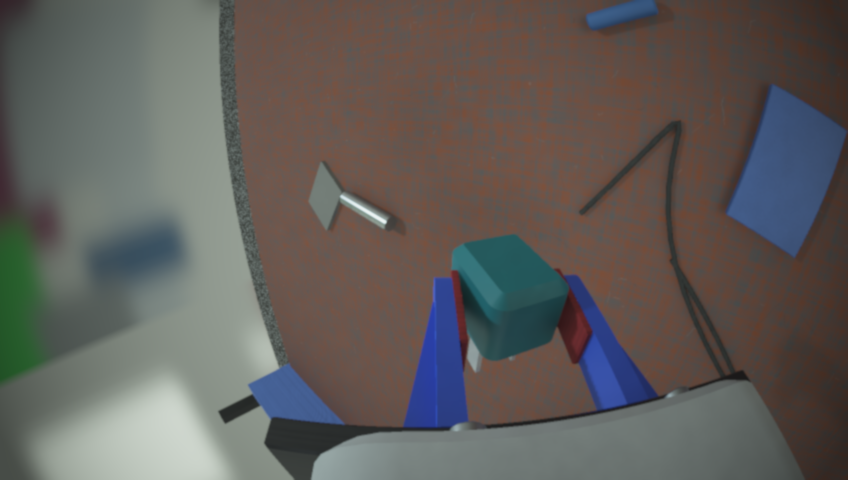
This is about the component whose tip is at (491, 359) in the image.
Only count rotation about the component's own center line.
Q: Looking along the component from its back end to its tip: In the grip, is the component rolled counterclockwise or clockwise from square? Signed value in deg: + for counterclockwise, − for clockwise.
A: +18

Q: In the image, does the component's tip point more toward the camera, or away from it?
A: away

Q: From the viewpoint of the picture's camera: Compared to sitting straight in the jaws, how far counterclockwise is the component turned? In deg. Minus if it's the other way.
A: +18

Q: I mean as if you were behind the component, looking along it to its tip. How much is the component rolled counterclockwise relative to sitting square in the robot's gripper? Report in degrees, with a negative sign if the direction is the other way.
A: +18
